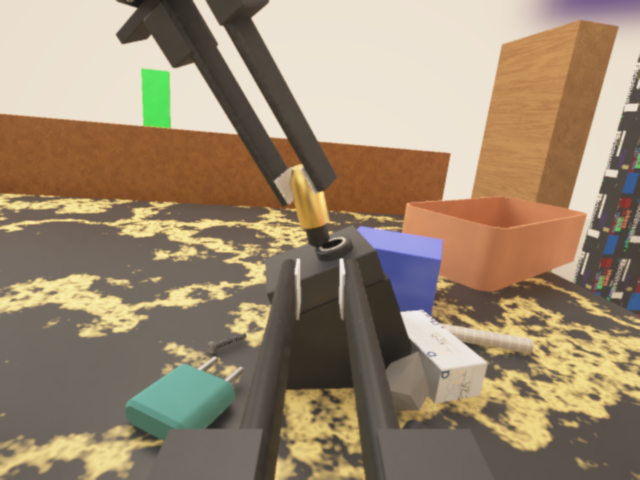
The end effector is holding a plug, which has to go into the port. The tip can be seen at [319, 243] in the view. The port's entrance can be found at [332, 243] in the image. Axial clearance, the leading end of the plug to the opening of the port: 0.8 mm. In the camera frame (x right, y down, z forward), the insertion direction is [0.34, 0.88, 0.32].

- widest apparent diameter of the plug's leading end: 15 px
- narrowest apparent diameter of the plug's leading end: 6 px

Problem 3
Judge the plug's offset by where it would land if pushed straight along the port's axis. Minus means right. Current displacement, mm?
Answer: 6.8 mm

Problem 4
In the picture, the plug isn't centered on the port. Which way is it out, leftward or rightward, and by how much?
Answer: Leftward, 6.8 mm
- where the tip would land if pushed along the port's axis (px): [320, 245]

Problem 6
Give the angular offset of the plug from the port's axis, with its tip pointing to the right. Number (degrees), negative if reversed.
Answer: -7

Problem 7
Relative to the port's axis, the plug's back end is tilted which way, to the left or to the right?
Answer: right
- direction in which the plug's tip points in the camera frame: [0.21, 0.89, 0.40]

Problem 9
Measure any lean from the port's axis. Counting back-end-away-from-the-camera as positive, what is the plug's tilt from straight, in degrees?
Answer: -5 degrees

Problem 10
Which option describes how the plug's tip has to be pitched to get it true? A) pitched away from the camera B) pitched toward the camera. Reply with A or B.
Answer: B
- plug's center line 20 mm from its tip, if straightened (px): [308, 212]

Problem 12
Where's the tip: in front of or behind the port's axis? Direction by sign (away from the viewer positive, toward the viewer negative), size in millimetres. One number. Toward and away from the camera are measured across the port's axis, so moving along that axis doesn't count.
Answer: 5.6

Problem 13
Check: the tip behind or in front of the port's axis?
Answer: behind
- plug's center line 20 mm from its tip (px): [312, 212]
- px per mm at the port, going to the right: 1.7
